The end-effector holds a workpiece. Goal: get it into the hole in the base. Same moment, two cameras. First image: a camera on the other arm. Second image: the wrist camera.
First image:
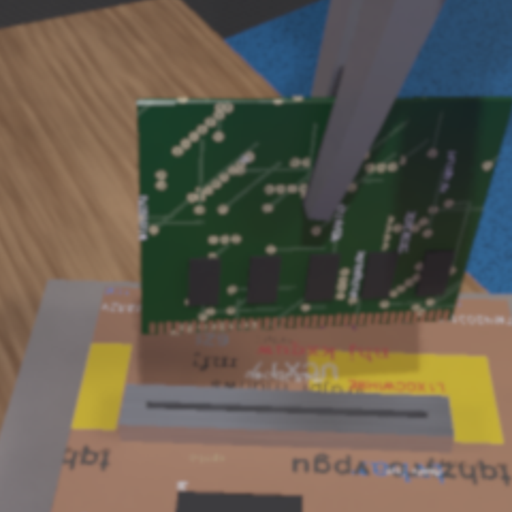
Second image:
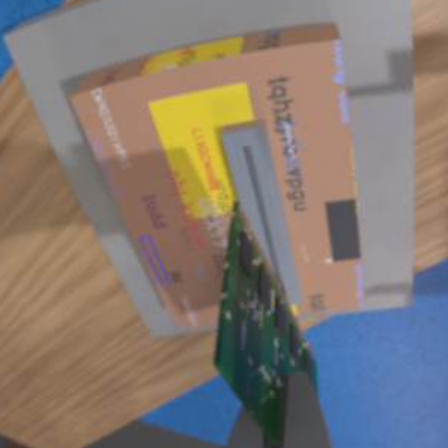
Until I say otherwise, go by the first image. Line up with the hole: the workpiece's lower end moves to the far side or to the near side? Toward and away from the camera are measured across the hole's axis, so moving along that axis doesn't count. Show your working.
The first image: leading end at [299, 326], hole at [286, 409]
The second image: leading end at [280, 290], hole at [267, 230]
Let g be the gap along the axis, d the offset away from the first image's camera, and s the offset to the right in the first image
s ≈ 2.4 mm
In the first image it looks 21.0 mm out along the axis: 0.67 g + 0.74 d = 21.0
In the second image it looks 4.9 mm across the axis (right is positive): -0.98 d - 0.18 s = 4.9
Solving: g = 37.4 mm, d = -5.4 mm
Answer: far side
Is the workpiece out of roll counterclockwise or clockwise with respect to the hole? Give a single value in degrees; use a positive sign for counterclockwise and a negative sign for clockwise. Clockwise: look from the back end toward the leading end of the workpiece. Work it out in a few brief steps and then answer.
Across its leading end, its midline runs from [148, 333] to [444, 319]
Matched to the hole, that would run from [149, 314] to [449, 337]
So it's rolled about 10° counterclockwise
Answer: 10
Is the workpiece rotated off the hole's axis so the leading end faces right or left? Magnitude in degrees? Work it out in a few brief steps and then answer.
Leading end at [299, 326]
50 mm back along its center line: [323, 154]
If it were straight, that would be at [309, 153]
The difference has a component of 14.0 px right
At about 4.69 px/mm, that's 14.0 / 4.69 = 3.0 mm
Its back end leans asin(3.0 / 50) = 3° that way, so its leading end points left
Answer: 3° left
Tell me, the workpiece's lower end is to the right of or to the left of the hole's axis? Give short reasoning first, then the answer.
Leading end at [299, 326], hole at [286, 409]
Gap along the axis ≈ 37.0 mm
Pushed straight in, it lands at [294, 424]
Its miss has a component of 8.6 px right
Scale that way ≈ 3.59 px/mm
Offset = 8.6 / 3.59 = 2.4 mm
Answer: right
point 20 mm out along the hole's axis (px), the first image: [288, 359]
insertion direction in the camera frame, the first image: [-0.01, 0.73, 0.69]
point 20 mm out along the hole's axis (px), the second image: [266, 264]
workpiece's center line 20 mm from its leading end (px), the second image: [280, 332]
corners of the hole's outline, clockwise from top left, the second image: [243, 148], [250, 147], [286, 295], [280, 296]
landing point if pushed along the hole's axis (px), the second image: [279, 224]
